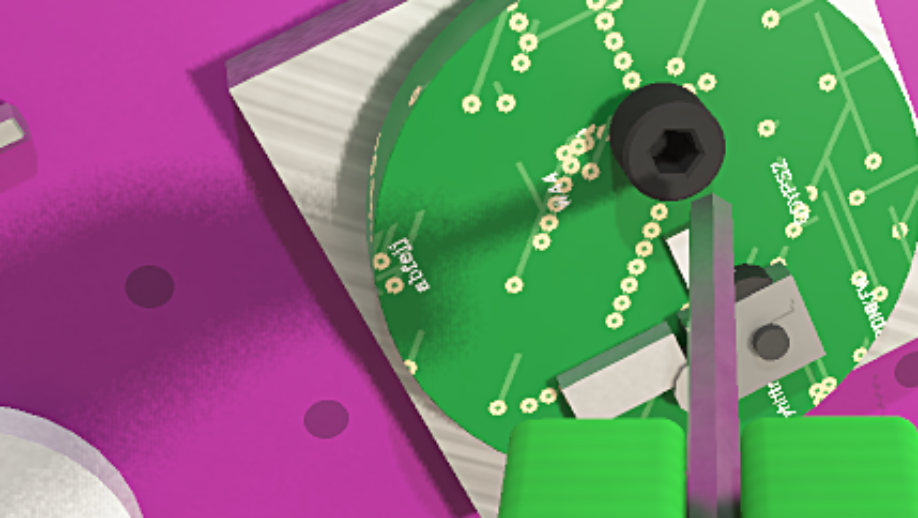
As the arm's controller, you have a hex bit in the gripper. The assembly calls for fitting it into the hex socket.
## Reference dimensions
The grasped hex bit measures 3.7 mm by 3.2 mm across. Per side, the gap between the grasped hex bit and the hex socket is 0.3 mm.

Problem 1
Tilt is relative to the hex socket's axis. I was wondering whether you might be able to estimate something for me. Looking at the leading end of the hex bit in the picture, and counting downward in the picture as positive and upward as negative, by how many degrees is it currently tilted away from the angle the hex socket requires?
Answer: -7°
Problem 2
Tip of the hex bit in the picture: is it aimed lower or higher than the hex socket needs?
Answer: higher
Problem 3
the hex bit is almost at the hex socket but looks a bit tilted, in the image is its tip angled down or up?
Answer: its tip is angled up.
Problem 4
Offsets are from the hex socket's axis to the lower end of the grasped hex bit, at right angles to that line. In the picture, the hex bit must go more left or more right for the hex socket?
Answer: More left
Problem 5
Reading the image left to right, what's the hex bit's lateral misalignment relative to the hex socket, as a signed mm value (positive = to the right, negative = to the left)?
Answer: +1.1 mm
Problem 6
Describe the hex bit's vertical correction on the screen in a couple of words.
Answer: Move it up
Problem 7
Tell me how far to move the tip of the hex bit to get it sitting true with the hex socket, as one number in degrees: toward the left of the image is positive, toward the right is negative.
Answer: 16°
